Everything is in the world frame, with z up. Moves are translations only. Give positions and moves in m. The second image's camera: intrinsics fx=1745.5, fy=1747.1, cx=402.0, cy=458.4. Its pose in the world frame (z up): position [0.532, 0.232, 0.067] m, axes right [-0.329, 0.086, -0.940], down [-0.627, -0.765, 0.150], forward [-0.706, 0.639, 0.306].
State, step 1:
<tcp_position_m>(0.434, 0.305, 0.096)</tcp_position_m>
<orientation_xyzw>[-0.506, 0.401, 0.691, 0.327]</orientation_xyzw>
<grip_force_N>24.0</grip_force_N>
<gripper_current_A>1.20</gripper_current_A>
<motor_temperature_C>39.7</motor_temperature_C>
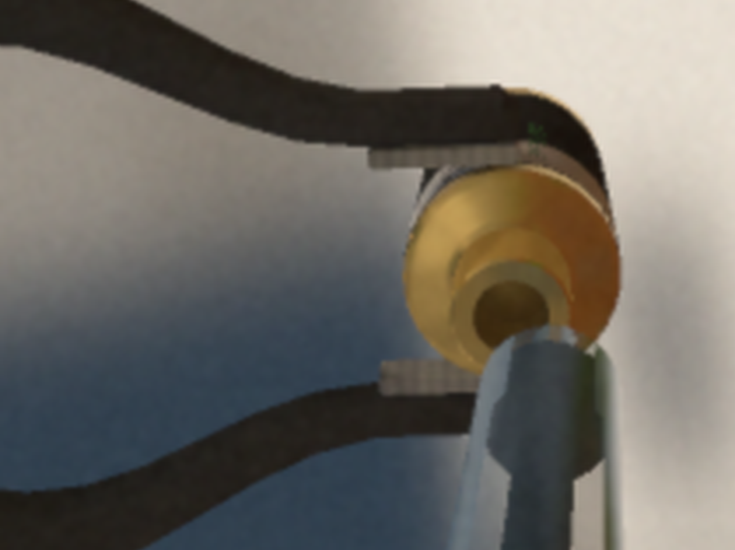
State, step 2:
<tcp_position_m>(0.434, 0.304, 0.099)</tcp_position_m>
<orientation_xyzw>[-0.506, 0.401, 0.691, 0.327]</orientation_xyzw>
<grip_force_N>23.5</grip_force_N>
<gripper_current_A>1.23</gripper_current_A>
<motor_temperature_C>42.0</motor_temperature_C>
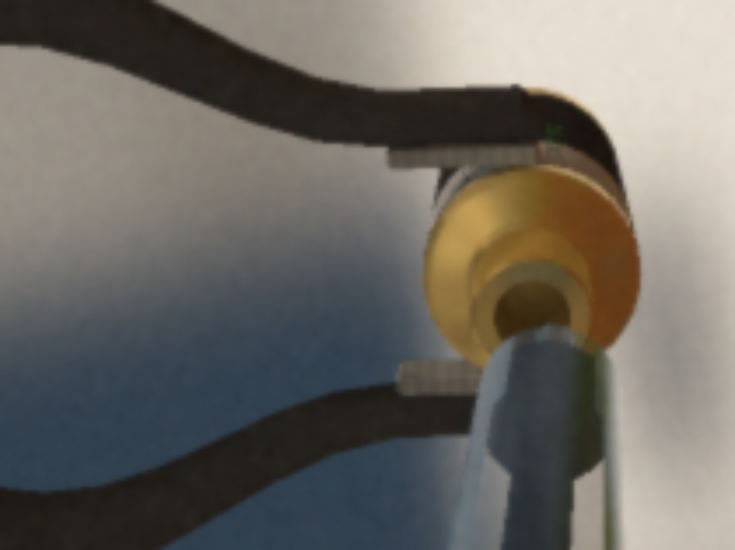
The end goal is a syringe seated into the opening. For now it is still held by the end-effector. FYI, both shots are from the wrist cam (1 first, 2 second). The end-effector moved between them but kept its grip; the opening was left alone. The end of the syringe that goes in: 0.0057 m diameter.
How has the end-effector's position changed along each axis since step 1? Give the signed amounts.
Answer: (0.000, -0.001, 0.003)
